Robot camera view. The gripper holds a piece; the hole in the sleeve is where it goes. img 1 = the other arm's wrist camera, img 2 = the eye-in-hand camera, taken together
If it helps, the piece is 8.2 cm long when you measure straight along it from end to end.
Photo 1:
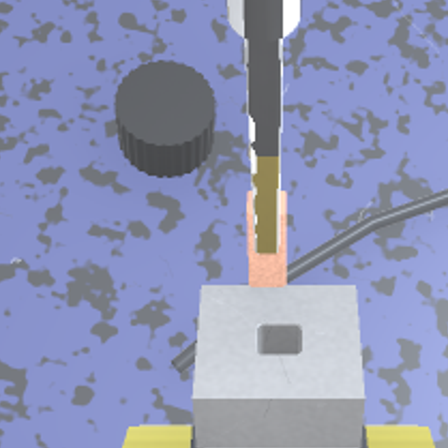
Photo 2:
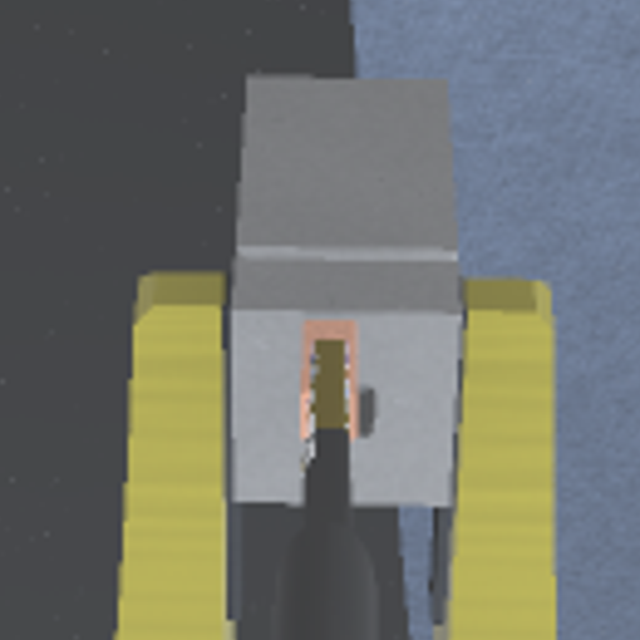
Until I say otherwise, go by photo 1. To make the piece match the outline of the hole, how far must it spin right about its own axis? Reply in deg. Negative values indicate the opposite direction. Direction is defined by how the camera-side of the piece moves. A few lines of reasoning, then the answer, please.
Across its leading end, its midline runs from (249, 275) to (285, 275)
Matched to the hole, that would run from (249, 275) to (285, 275)
So it's rolled about 0°
Final answer: 0
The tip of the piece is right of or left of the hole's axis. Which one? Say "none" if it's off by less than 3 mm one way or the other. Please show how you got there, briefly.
Leading end at (267, 275), hole at (278, 338)
Gap along the axis ≈ 2.1 mm
Pushed straight in, it lands at (267, 291)
Its miss has a component of 10.7 px left
Scale that way ≈ 10.49 px/mm
Offset = 10.7 / 10.49 = 1.0 mm
Final answer: none
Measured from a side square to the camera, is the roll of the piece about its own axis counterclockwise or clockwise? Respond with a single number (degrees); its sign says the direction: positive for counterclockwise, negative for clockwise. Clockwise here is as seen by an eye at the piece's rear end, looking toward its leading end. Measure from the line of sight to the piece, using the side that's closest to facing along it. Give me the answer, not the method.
-1
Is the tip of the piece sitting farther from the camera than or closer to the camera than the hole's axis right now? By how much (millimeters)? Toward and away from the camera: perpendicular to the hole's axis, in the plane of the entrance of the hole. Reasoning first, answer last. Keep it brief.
Photo 1: leading end at (267, 275), hole at (278, 338)
Photo 2: leading end at (329, 342), hole at (343, 411)
Let g be the gap along the axis, d the offset away from photo 1's camera, and s the offset to the right in photo 1
s ≈ -1.0 mm
In photo 1 it looks 6.1 mm out along the axis: 0.72 g + 0.7 d + 0.01 s = 6.1
In photo 2 it looks -4.4 mm out along the axis: 0.54 g - 0.84 d + 0.01 s = -4.4
Solving: g = 2.1 mm, d = 6.6 mm
Final answer: Farther, 6.6 mm
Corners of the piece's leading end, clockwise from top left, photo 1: (249, 263), (285, 263), (286, 287), (248, 287)
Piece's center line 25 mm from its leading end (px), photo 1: (264, 34)
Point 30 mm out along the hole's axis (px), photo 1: (278, 41)
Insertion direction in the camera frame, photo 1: [0.00, 0.71, 0.71]
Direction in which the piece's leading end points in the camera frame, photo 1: [0.00, 0.71, 0.71]
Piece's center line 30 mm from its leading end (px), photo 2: (324, 626)
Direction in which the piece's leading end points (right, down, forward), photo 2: [0.02, -0.71, 0.70]
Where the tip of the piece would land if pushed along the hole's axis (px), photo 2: (330, 325)
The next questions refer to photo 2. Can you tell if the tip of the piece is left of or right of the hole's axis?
Left
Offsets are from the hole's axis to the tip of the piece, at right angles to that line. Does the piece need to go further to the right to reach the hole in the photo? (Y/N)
Y
